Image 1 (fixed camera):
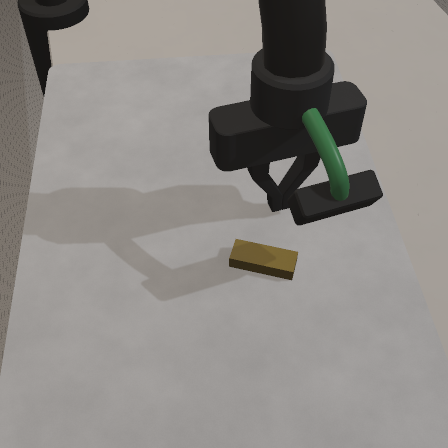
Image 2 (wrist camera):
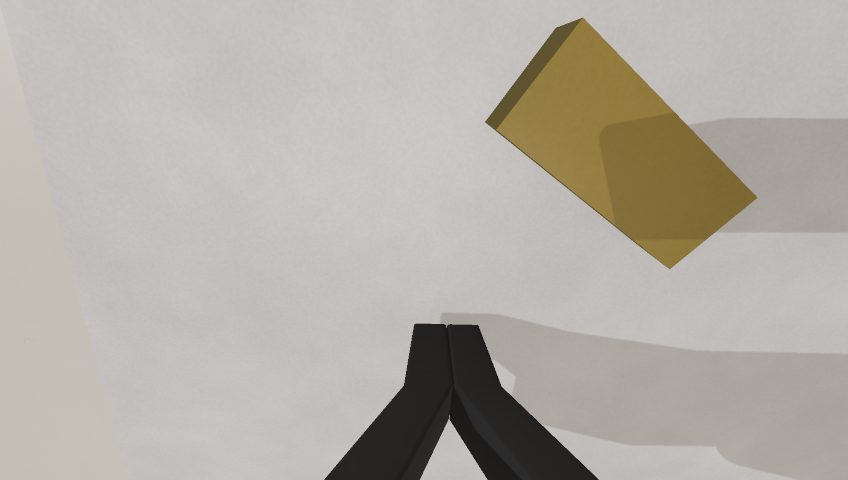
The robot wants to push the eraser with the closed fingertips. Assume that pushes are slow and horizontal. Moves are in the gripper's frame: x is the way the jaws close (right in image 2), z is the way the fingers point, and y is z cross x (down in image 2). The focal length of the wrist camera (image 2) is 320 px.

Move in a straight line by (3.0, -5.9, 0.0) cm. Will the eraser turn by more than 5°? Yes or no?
Yes

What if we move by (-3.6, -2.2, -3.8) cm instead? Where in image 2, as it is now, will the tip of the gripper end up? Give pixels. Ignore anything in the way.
(236, 409)

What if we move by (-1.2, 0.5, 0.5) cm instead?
(404, 340)

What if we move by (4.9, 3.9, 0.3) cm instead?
(572, 419)

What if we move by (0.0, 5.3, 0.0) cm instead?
(434, 450)
